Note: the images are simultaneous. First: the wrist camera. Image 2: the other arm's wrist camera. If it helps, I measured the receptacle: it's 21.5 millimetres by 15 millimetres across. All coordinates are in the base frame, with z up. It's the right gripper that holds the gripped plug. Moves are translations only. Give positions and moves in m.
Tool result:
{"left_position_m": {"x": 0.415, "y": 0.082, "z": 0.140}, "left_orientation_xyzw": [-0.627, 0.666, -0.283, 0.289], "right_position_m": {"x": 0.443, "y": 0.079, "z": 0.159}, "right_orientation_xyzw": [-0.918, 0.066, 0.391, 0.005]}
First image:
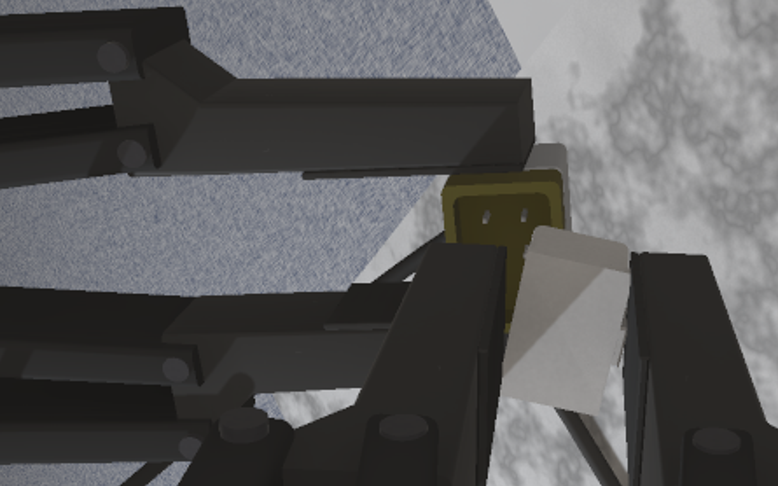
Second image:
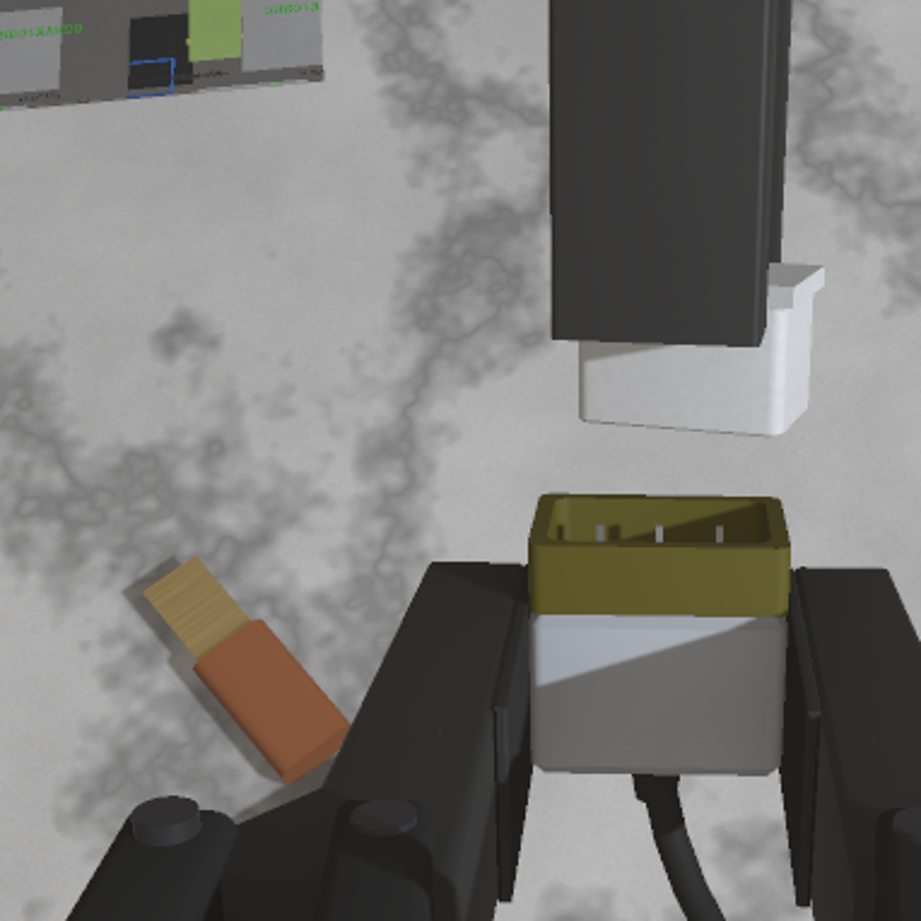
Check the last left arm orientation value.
[-0.627, 0.666, -0.283, 0.289]
